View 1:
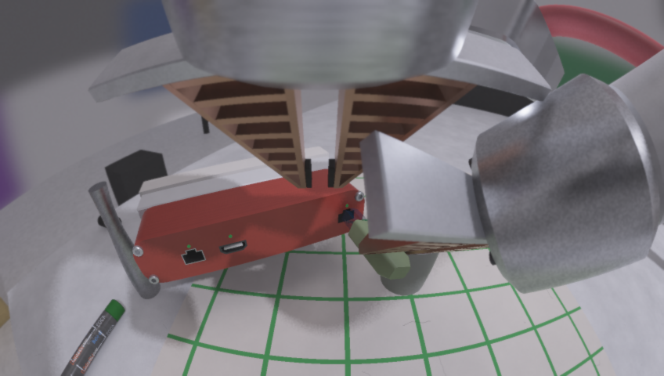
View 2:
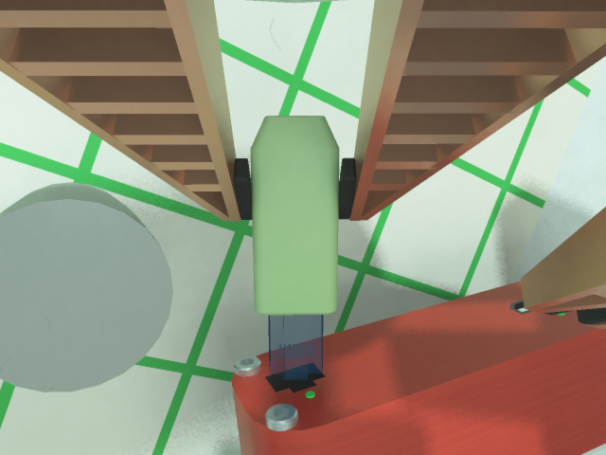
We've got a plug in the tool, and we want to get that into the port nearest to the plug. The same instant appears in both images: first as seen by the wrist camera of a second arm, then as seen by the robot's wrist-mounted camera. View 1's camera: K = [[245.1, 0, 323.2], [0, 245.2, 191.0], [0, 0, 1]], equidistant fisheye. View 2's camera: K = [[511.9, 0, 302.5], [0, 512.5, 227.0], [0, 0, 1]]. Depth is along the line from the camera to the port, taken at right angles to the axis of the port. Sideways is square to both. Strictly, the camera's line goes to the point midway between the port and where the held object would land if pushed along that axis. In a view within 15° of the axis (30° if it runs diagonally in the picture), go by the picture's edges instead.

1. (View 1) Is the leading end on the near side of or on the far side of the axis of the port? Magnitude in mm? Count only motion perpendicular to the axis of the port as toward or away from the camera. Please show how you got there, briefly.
View 1: leading end at [350, 215], port at [346, 216]
View 2: leading end at [296, 367], port at [294, 376]
Let g be the gap along the axis, d the offset away from view 1's camera, and s the offset to the right in view 1
s ≈ 2.5 mm
In view 1 it looks 1.6 mm out along the axis: 0.72 g + 0.69 d - 0.01 s = 1.6
In view 2 it looks 0.4 mm across the axis (right is positive): -0.84 d - 0.54 s = 0.4
Solving: g = 4.3 mm, d = -2.1 mm
Final answer: Near side, 2.1 mm
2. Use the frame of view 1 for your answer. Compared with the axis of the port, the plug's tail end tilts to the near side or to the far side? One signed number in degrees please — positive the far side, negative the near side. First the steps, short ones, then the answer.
If it were straight, the plug would be seen about 47° from end-on
It's seen about 43° from end-on
Its tail end leans 47 - 43 = 4° to the near side, so its leading end points to the far side
Final answer: -4
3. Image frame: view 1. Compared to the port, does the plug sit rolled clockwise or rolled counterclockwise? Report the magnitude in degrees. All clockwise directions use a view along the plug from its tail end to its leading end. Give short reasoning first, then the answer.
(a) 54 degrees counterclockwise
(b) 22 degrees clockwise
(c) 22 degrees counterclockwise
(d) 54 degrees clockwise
Across its leading end, its midline runs from [348, 221] to [353, 209]
Matched to the port, that would run from [350, 221] to [351, 209]
So it's rolled about 22° clockwise
Final answer: b
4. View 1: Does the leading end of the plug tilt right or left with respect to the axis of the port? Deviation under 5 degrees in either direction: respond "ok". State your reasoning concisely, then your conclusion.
Leading end at [350, 215]
50 mm back along its center line: [394, 266]
If it were straight, that would be at [400, 265]
The difference has a component of 5.1 px left
At about 1.98 px/mm, that's 5.1 / 1.98 = 2.6 mm
Its tail end leans asin(2.6 / 50) = 3° that way, so its leading end points right
Final answer: ok
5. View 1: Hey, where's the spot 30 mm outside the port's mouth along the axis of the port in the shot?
[372, 243]
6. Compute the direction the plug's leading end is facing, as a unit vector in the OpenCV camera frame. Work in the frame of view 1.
[-0.36, -0.44, 0.82]
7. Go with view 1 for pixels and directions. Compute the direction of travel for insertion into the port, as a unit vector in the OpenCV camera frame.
[-0.44, -0.44, 0.78]
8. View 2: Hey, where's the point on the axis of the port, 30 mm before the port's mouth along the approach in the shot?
[283, 253]
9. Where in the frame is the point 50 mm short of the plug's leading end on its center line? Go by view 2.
[295, 141]
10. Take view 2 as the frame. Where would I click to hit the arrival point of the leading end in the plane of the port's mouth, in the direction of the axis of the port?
[297, 384]
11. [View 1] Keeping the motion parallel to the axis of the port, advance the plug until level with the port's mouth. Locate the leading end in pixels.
[347, 212]
